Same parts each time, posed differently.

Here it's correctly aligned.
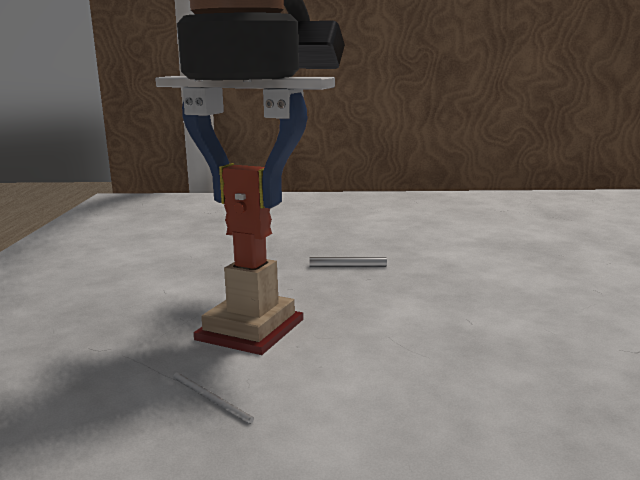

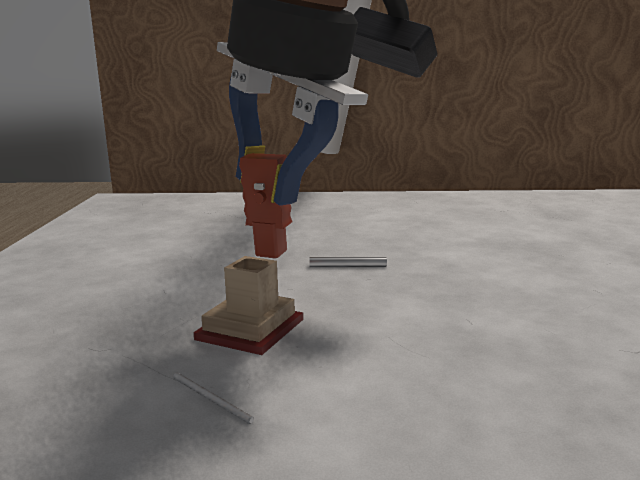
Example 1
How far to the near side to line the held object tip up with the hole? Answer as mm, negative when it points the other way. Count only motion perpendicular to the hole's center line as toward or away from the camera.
-5.9
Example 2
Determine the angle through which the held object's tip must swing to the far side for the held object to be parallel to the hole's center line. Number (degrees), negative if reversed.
-3
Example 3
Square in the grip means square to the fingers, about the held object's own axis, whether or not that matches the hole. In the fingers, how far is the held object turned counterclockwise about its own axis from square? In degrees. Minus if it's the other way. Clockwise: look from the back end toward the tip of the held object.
25
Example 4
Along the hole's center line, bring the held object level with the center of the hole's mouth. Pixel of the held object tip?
(272, 266)

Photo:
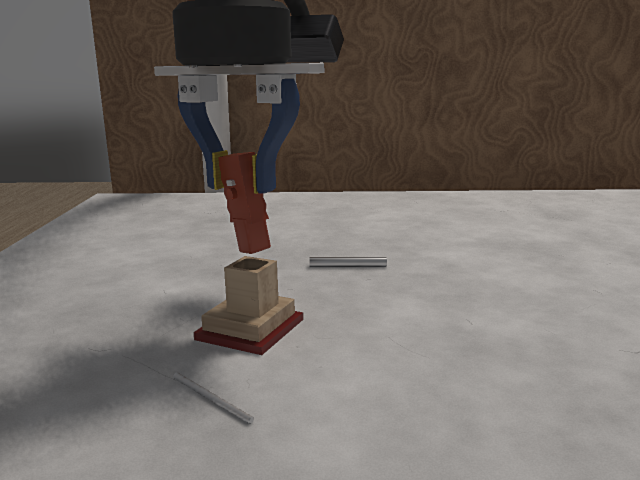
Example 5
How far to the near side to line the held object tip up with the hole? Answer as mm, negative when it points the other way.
4.9
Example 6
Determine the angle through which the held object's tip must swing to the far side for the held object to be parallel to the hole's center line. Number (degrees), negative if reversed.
6
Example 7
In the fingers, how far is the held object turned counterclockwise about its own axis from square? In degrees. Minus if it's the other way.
-21
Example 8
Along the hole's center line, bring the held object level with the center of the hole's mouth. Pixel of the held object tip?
(255, 261)

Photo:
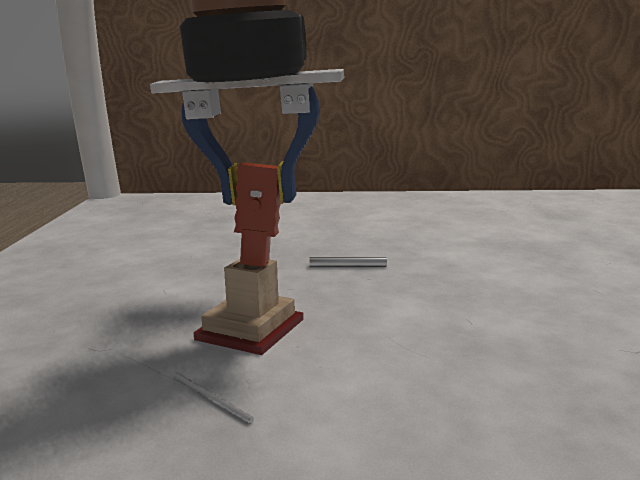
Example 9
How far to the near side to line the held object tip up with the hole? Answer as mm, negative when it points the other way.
-0.5
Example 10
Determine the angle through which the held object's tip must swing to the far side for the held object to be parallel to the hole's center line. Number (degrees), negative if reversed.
3
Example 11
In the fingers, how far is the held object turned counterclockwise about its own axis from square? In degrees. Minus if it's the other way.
0
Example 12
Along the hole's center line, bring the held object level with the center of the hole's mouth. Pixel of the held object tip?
(254, 264)
